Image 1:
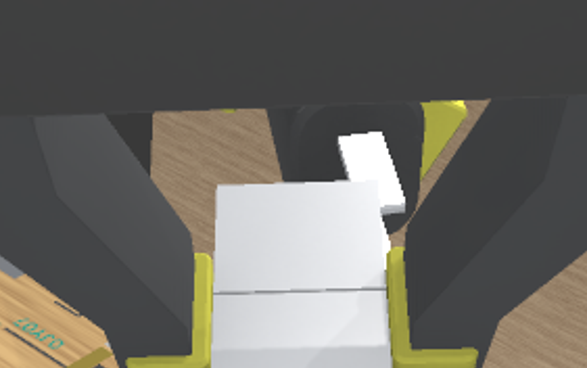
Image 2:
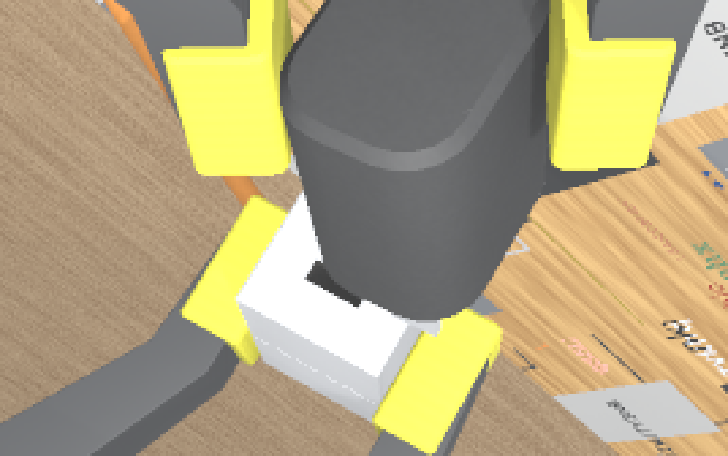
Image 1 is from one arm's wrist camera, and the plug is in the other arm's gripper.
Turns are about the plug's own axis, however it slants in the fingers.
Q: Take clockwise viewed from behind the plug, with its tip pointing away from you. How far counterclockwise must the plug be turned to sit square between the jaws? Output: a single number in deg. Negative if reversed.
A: 29.8
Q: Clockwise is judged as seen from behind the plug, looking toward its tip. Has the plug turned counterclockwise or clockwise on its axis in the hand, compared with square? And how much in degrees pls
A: 29.8° clockwise
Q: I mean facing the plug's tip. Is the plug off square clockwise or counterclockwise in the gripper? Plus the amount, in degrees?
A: 29.8° counterclockwise
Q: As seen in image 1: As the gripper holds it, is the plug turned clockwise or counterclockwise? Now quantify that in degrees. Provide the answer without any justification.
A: 29.8° counterclockwise
